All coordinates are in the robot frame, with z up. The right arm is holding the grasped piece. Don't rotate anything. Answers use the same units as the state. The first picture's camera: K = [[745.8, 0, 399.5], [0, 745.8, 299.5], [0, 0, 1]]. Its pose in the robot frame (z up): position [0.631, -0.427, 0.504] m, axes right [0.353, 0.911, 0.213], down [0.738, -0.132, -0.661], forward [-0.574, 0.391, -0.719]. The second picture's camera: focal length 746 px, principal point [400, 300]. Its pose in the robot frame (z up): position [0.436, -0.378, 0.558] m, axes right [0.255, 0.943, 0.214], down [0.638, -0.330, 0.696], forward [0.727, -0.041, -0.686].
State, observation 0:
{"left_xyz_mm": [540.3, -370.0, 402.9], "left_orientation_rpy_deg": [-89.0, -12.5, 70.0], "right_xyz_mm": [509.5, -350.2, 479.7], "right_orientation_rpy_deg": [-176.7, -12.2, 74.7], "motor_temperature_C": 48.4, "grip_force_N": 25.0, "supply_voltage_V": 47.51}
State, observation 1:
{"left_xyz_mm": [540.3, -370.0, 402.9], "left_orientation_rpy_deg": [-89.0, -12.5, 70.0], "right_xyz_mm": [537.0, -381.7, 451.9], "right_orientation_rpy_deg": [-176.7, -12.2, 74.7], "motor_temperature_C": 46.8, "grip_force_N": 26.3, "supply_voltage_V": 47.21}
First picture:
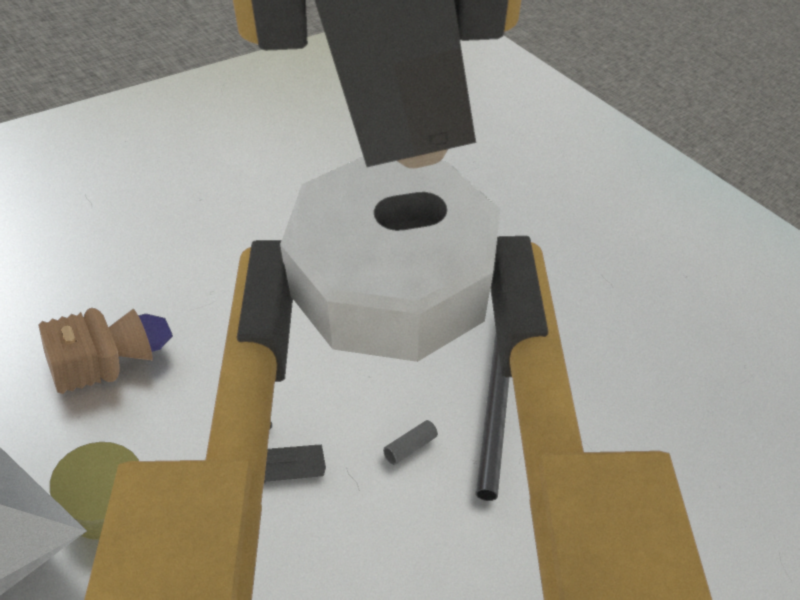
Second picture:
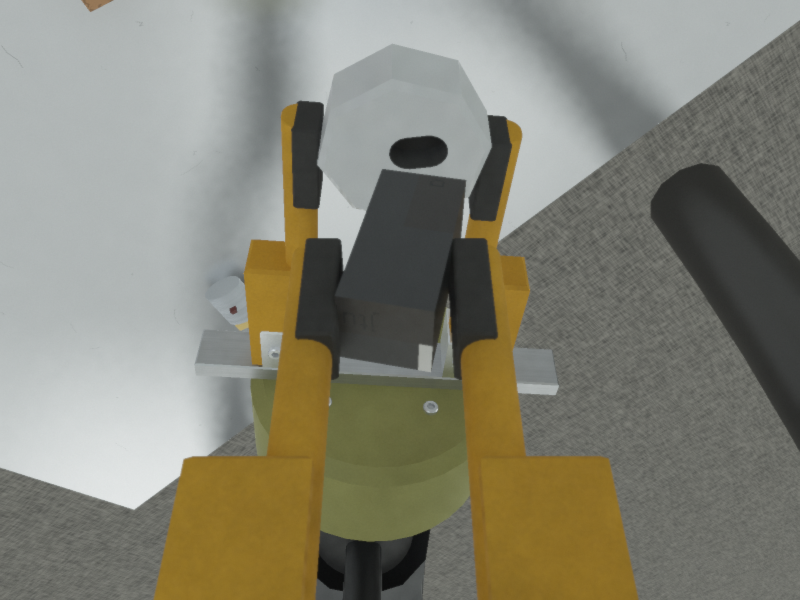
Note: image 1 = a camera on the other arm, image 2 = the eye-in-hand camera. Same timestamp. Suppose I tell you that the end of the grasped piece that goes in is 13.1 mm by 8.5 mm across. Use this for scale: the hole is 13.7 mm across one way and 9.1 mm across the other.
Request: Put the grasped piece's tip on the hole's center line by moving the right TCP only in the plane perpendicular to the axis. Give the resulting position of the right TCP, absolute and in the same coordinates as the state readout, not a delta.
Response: [537.0, -383.7, 451.4]

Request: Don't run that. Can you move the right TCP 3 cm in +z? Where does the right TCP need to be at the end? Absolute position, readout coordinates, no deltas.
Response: [537.0, -381.7, 481.9]
